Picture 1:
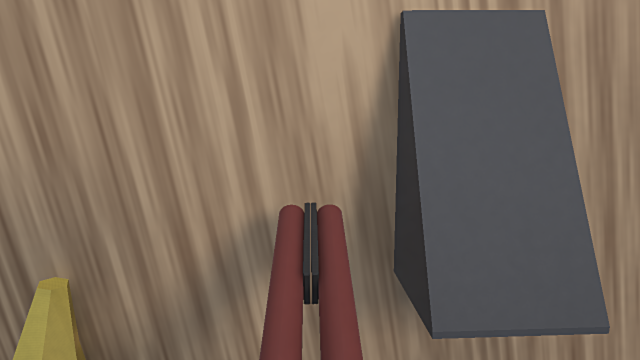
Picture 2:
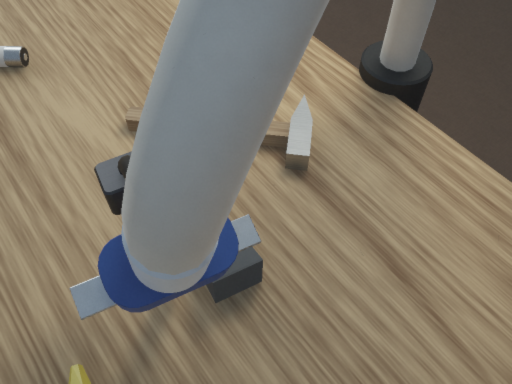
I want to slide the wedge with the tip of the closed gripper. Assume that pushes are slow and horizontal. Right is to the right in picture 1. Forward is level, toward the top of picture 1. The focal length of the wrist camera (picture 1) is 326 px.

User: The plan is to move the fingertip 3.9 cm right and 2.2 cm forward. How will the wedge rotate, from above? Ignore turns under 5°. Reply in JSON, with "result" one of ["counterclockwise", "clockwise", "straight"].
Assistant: {"result": "clockwise"}

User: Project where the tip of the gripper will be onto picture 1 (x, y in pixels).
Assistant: (434, 146)

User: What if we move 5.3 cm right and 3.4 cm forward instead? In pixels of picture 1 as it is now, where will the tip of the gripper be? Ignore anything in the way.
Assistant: (484, 108)

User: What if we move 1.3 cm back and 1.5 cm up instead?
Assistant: (310, 274)

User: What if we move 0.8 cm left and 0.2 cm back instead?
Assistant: (286, 221)
